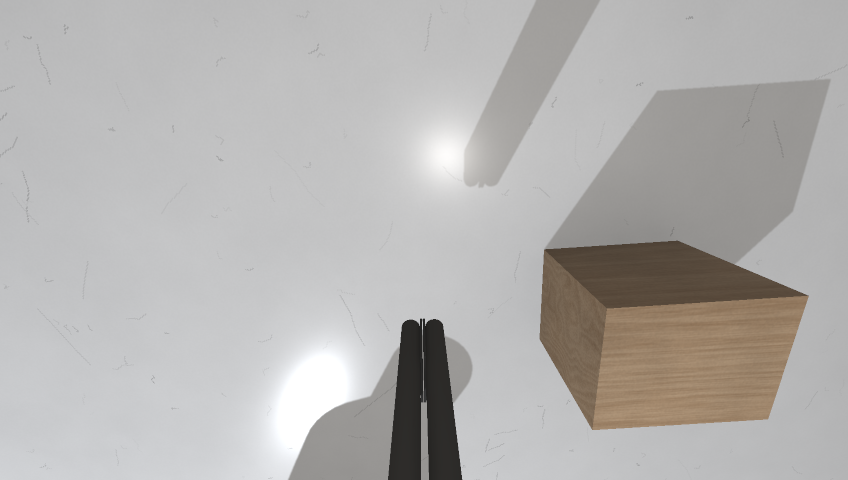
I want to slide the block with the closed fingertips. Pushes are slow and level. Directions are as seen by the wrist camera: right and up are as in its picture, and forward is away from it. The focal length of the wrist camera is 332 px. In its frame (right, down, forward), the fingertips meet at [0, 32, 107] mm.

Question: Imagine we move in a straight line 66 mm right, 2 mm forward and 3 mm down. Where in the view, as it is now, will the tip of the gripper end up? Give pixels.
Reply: [622, 346]

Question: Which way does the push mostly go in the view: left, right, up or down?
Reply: right

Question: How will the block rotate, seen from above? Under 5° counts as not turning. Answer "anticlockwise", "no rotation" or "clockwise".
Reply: no rotation
